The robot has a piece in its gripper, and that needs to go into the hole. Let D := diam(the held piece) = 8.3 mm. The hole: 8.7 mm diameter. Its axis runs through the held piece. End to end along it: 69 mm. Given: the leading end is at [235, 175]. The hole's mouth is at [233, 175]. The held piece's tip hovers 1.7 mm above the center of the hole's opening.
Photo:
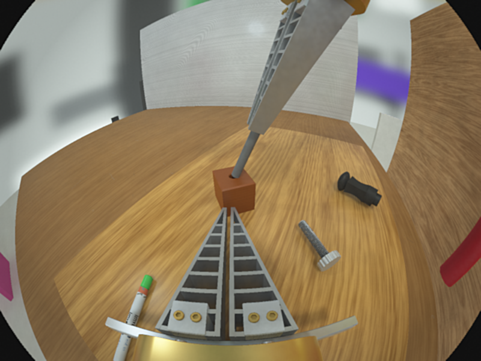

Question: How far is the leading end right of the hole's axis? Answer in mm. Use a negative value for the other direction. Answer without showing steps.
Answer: 2.2
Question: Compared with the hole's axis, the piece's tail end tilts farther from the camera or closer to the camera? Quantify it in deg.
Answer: Closer, 7°
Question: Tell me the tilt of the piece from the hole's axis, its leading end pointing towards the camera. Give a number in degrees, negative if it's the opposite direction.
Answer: -7
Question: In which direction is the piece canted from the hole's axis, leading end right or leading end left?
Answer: Left
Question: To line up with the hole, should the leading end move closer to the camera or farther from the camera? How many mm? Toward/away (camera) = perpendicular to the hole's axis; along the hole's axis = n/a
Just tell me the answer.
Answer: Farther, 1.8 mm
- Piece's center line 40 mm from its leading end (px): [251, 140]
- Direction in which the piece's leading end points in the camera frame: [-0.36, 0.72, 0.60]
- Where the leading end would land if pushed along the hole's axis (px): [235, 176]
